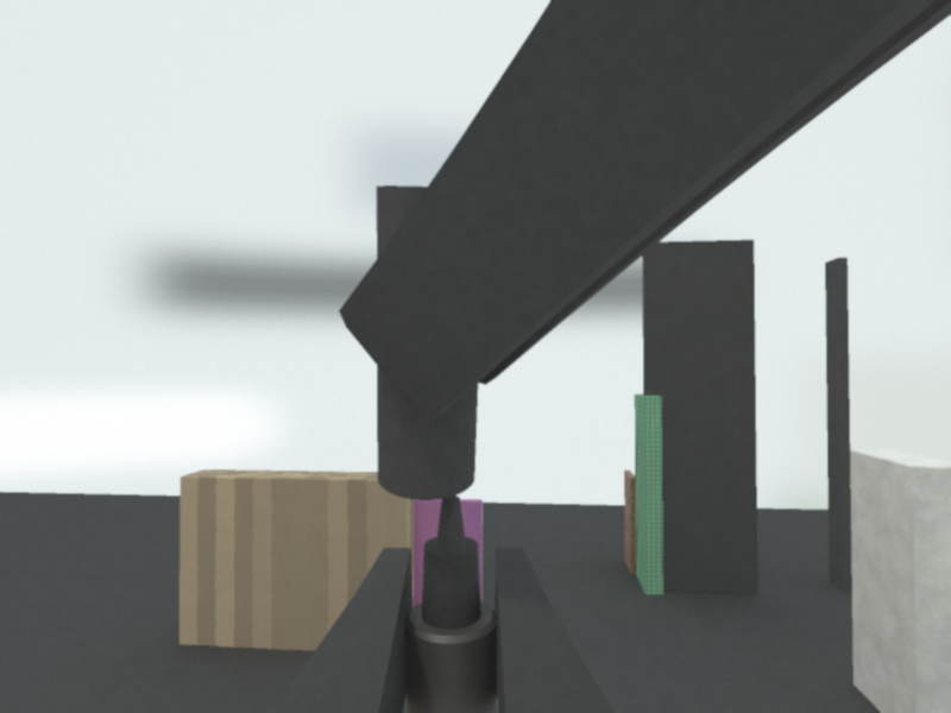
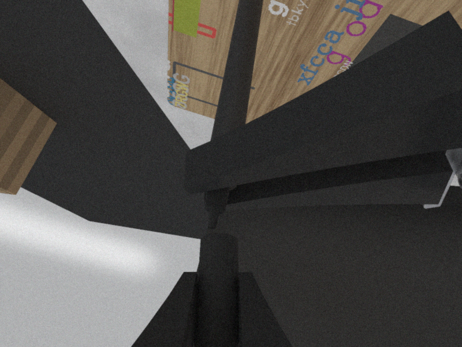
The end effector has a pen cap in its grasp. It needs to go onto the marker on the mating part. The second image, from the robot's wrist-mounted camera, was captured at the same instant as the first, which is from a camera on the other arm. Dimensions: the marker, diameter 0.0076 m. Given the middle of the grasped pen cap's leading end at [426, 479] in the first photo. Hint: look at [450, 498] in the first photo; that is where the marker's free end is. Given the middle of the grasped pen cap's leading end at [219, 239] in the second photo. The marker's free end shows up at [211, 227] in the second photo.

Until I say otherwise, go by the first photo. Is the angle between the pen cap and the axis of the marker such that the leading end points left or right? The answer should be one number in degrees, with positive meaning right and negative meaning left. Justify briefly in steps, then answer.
Leading end at [426, 479]
10 mm back along its center line: [427, 400]
If it were straight, that would be at [425, 397]
The difference has a component of 2.1 px right
At about 8.41 px/mm, that's 2.1 / 8.41 = 0.2 mm
Its tail end leans asin(0.2 / 10) = 1° that way, so its leading end points left
=> -1
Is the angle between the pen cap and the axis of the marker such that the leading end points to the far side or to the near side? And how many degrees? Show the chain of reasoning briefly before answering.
If it were straight, the pen cap would be seen about 74° from end-on
It's seen about 65° from end-on
Its tail end leans 74 - 65 = 9° to the near side, so its leading end points to the far side
=> Far side, 9°
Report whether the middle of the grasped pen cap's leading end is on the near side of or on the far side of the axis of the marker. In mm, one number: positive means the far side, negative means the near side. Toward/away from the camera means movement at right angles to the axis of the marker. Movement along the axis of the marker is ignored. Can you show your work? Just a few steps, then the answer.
The first photo: leading end at [426, 479], marker at [450, 498]
The second photo: leading end at [219, 239], marker at [211, 227]
Let g be the gap along the axis, d the offset away from the first photo's camera, and s the offset to the right in the first photo
s ≈ -3.0 mm
In the first photo it looks 2.3 mm out along the axis: 0.96 g + 0.3 d + 0.01 s = 2.3
In the second photo it looks 3.0 mm across the axis (right is positive): -0.85 d - 0.53 s = 3.0
Solving: g = 2.9 mm, d = -1.7 mm
=> -1.7
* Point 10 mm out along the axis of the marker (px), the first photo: [450, 418]
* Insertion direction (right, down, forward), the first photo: [0.00, 1.00, 0.07]
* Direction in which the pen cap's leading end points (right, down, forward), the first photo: [-0.03, 0.97, 0.23]
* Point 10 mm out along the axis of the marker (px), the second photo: [206, 260]
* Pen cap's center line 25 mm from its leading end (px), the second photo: [216, 329]
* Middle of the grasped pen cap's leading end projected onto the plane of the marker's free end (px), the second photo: [220, 230]
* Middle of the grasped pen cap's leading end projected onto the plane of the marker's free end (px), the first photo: [426, 502]
